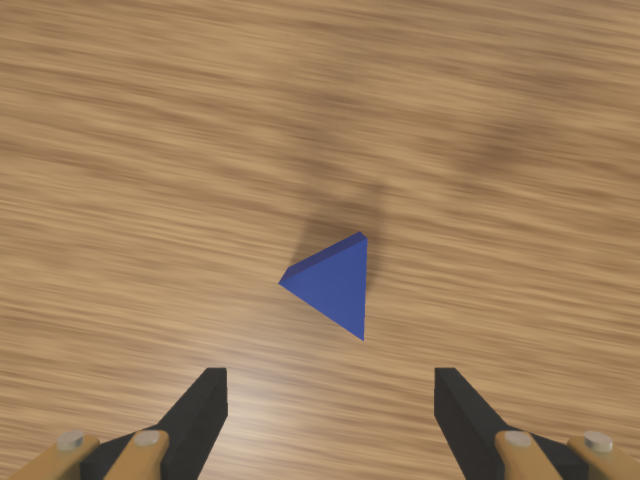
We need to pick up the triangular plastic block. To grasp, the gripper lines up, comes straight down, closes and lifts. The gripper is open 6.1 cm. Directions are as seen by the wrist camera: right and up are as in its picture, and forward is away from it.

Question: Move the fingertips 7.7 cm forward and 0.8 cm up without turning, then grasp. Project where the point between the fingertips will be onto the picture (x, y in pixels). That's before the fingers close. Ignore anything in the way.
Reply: (325, 316)

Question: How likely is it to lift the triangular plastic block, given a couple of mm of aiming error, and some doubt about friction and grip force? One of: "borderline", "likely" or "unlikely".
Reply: borderline

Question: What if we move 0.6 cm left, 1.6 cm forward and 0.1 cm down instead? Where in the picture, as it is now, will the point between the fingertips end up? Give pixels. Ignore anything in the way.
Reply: (311, 378)

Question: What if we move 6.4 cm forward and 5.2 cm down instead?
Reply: (326, 456)
